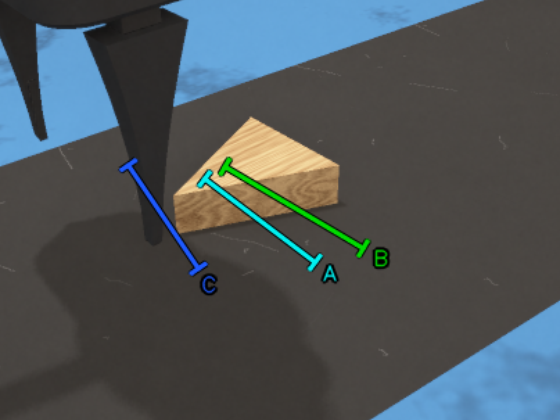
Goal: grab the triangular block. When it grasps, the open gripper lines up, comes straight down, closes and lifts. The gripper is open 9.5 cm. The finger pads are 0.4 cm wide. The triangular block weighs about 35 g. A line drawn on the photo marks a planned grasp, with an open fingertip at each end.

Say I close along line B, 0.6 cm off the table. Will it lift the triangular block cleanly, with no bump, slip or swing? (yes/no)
yes
